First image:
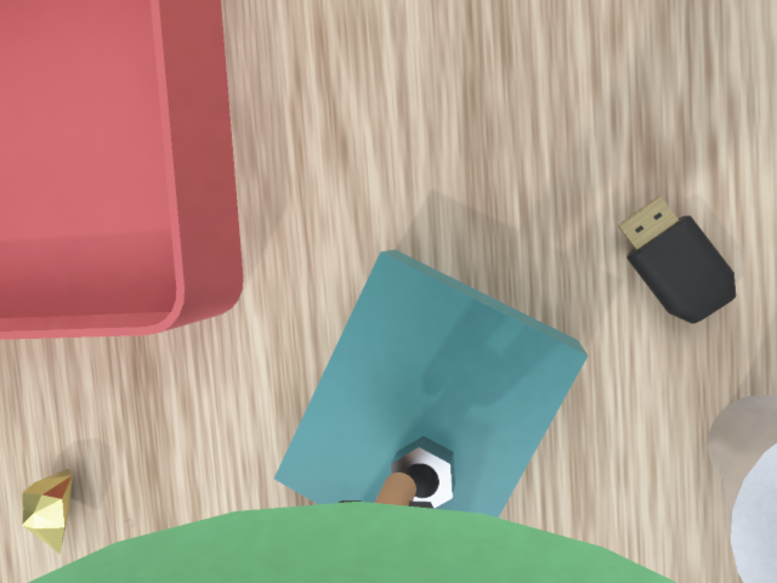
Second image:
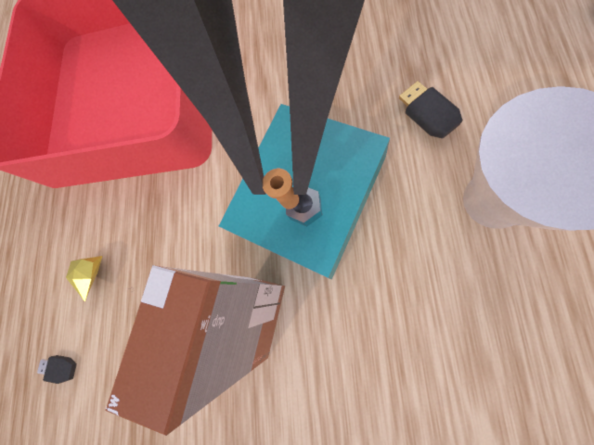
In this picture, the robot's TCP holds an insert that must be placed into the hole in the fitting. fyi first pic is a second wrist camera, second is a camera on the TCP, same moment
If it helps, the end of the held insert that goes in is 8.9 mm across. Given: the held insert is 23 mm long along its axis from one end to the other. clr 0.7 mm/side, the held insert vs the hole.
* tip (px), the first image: [400, 488]
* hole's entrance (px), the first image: [421, 480]
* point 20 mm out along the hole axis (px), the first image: [409, 513]
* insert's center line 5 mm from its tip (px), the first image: [396, 496]
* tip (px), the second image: [289, 199]
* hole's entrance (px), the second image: [302, 203]
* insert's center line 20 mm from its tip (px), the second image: [279, 185]
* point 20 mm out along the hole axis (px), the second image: [294, 189]
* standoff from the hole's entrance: 6 mm
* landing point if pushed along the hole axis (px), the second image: [292, 203]
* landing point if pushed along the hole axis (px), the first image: [403, 478]
